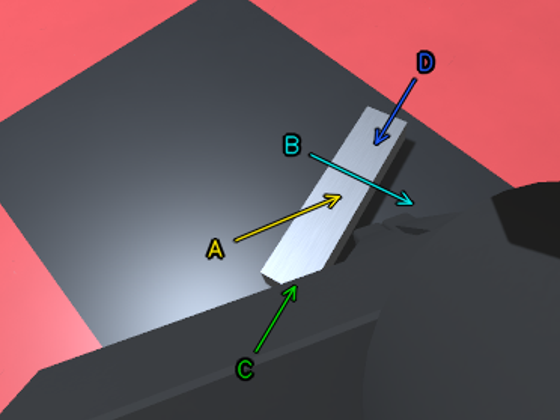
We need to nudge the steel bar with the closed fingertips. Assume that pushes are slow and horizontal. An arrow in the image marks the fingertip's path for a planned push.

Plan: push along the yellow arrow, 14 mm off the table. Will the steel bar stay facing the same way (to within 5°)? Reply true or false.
false
